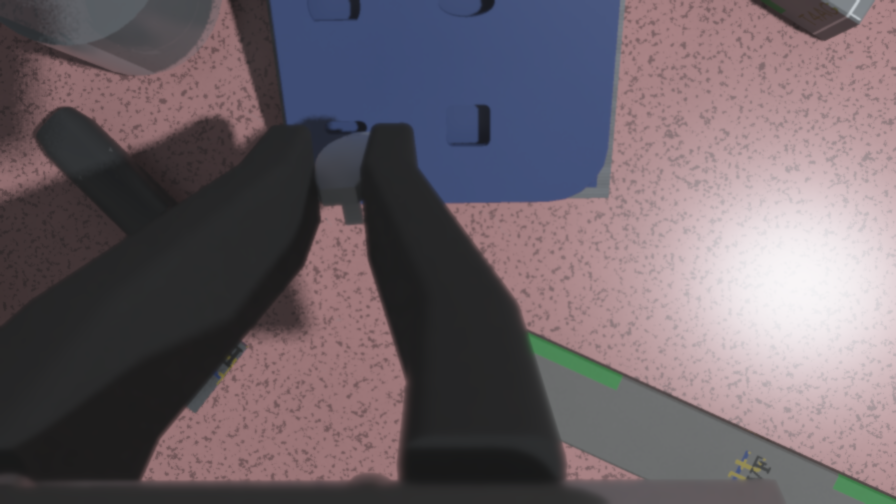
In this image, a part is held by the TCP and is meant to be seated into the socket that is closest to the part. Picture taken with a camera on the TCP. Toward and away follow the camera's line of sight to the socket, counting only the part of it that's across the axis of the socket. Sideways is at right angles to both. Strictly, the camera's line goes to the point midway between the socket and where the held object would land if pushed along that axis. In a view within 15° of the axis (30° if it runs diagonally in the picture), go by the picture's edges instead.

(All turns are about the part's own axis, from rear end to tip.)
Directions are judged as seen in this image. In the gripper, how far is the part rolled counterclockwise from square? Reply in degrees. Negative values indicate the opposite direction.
5
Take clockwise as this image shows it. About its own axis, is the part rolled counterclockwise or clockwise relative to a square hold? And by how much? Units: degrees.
Counterclockwise, 5 degrees
